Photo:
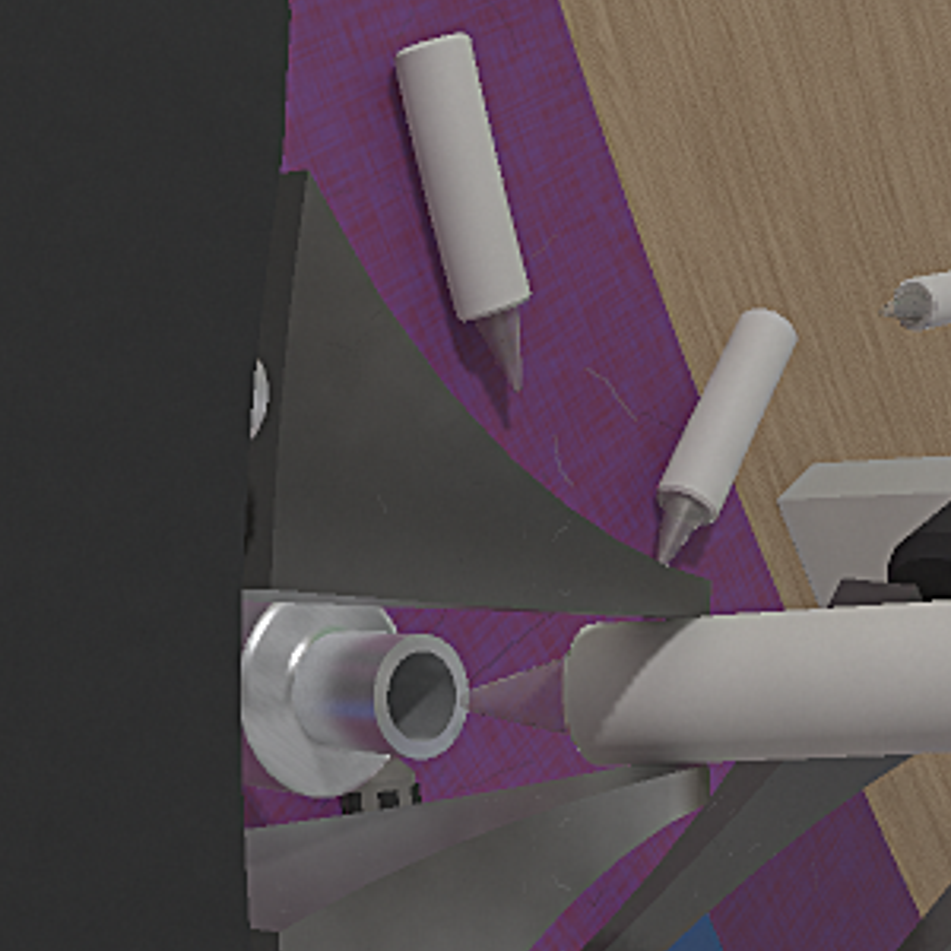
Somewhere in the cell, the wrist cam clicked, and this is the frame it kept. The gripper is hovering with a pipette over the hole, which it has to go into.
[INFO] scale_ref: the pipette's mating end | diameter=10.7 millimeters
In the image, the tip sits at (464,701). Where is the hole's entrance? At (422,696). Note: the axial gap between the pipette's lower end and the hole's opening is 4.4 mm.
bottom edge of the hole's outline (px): (419,742)
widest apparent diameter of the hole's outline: 91 px
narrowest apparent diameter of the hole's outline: 69 px
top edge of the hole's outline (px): (425,651)
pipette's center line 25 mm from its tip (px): (641,692)
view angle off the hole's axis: 37 degrees
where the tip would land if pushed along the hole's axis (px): (443,699)

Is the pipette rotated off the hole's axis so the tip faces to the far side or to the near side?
near side

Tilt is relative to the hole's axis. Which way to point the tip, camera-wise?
Away from the camera.

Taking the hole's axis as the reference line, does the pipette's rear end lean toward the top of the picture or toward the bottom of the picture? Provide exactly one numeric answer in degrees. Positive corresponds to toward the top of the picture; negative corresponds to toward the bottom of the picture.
+6

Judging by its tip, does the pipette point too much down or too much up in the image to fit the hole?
down

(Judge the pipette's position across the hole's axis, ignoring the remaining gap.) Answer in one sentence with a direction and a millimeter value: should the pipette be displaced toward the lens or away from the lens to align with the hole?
It should be displaced 3.4 mm toward the lens.

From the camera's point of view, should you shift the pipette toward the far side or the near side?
The near side
